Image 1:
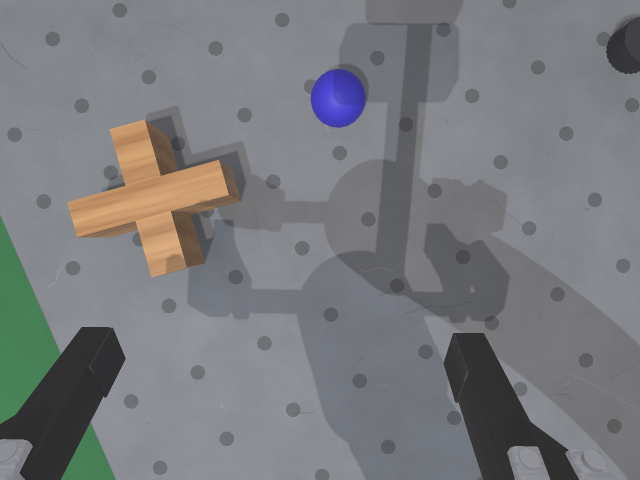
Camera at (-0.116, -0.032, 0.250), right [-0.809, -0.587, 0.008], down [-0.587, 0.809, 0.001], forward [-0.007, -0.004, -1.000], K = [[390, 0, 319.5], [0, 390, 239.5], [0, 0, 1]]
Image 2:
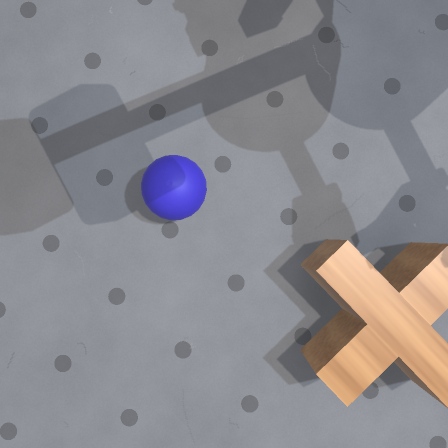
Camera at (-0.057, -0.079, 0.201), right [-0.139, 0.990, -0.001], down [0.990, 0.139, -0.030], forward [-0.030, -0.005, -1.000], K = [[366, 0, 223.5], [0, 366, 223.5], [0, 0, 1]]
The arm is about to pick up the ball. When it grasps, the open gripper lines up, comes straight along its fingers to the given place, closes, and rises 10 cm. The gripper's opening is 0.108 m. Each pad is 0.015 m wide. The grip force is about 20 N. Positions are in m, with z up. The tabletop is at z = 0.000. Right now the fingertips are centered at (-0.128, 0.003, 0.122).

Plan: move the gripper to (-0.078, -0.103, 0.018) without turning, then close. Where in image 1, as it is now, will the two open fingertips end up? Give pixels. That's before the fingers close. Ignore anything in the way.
(244, 103) and (425, 107)

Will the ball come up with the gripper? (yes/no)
yes

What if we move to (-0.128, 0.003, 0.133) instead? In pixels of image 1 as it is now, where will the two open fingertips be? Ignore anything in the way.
(100, 353) and (460, 358)

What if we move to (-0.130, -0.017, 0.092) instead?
(189, 286) and (455, 291)

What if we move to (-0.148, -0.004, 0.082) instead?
(212, 333) and (462, 337)
